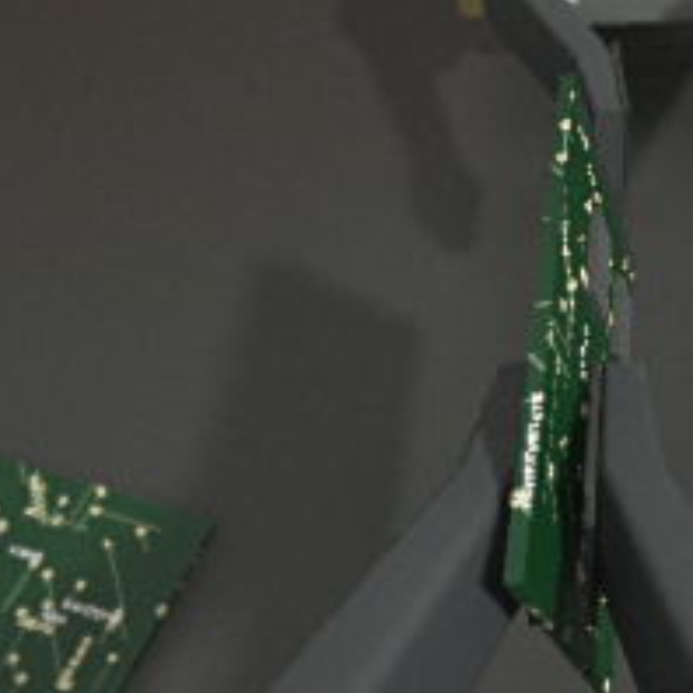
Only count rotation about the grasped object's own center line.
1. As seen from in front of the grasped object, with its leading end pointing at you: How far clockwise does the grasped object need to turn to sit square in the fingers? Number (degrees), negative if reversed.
-9.9
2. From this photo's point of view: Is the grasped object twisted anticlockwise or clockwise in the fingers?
Anticlockwise
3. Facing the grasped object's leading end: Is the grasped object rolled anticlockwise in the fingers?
No
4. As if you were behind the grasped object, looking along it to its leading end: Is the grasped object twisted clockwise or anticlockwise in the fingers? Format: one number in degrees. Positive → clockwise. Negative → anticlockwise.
-9.9
